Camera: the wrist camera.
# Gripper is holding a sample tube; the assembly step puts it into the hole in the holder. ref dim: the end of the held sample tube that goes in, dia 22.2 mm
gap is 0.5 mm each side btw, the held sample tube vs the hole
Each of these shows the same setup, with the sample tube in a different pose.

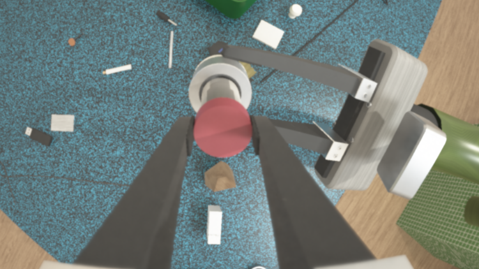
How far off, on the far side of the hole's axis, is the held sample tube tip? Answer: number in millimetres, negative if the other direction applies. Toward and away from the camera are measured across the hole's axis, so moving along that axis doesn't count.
0
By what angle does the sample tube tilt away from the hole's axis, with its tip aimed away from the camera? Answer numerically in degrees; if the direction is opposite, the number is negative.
-2
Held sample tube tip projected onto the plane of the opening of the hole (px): [220, 94]

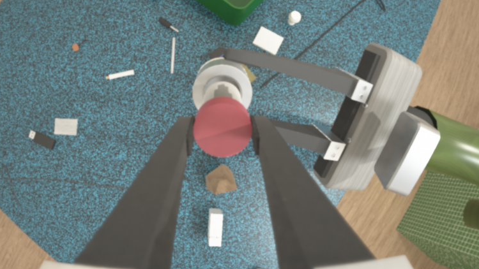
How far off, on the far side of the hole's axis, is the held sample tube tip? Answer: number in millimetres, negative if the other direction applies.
0
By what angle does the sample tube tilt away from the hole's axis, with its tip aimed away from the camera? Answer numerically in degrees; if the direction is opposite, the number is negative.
0
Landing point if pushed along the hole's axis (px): [222, 94]

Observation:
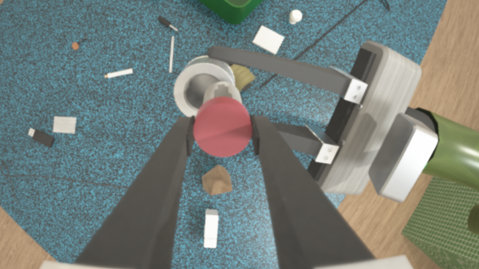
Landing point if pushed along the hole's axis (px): [222, 97]

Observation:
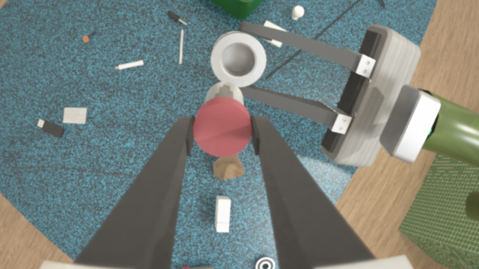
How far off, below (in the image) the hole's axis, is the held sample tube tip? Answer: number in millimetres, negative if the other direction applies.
19
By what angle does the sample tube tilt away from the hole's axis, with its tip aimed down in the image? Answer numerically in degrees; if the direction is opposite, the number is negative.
-1
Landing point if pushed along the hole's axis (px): [224, 87]

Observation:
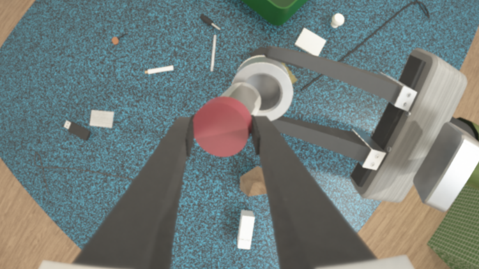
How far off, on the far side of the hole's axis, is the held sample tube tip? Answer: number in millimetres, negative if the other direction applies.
4
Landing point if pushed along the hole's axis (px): [243, 97]

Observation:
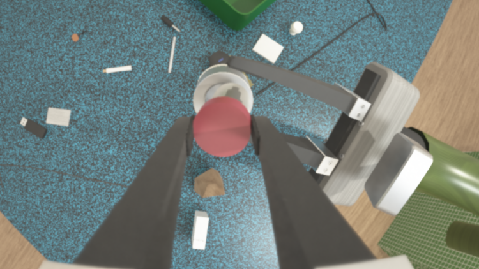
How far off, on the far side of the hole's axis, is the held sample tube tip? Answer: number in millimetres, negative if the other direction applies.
-3
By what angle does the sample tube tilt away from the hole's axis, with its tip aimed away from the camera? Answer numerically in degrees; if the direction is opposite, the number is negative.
1
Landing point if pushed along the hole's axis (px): [231, 96]

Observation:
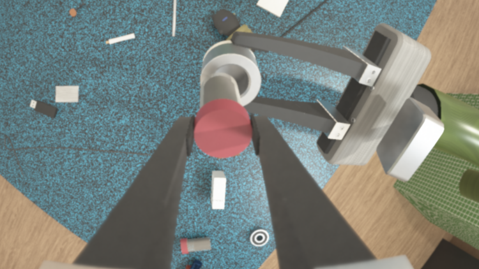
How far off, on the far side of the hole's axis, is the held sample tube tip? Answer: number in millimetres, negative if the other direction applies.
0
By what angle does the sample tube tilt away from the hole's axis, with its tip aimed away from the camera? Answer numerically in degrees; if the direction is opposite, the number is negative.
1
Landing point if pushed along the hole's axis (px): [219, 82]

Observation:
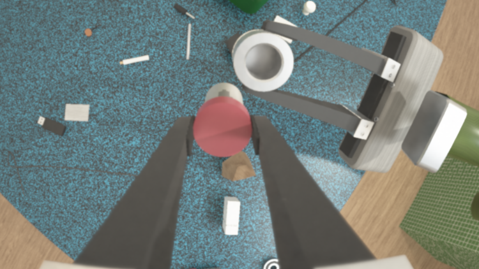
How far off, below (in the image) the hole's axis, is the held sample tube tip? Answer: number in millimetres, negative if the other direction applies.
21
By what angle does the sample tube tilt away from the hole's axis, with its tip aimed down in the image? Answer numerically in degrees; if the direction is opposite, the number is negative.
1
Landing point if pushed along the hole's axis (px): [223, 94]
